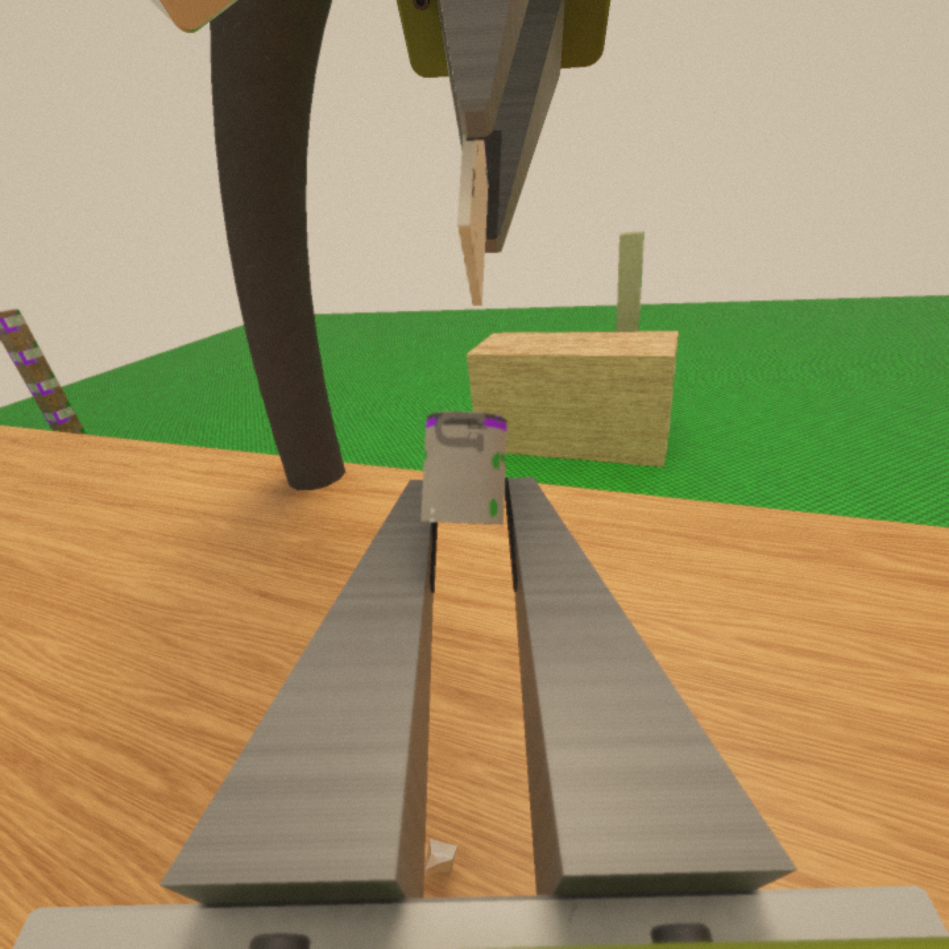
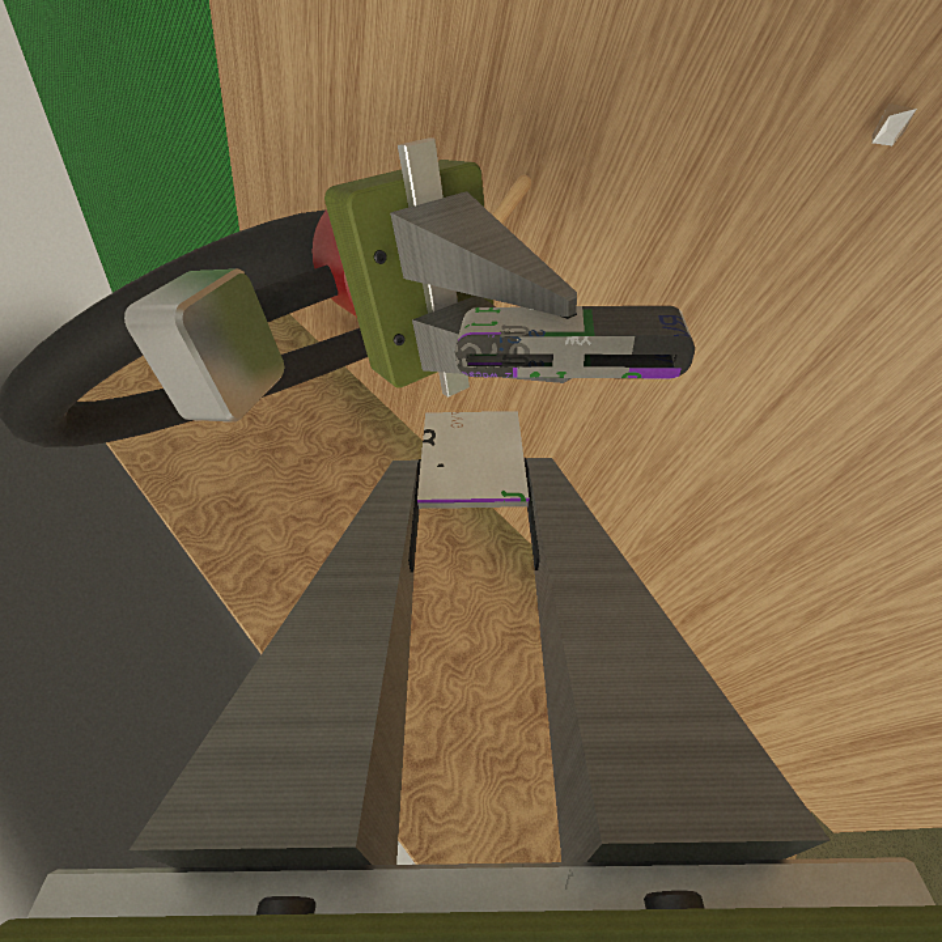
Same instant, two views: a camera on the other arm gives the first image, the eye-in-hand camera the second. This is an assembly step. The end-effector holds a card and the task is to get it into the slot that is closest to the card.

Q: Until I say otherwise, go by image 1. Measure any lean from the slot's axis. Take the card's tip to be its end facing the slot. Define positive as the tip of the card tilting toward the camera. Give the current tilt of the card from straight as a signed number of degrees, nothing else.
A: 8
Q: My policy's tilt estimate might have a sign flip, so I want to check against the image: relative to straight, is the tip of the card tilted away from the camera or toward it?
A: The tip is tilted toward the camera.
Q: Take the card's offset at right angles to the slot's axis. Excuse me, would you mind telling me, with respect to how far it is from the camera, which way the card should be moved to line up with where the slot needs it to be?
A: Farther from the camera
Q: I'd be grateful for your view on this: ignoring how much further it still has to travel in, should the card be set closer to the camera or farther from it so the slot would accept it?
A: farther
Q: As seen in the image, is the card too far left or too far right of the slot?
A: Too far left
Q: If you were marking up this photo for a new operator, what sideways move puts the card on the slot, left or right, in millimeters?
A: Right, 2.1 mm
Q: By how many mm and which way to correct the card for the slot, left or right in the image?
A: 2.1 mm right
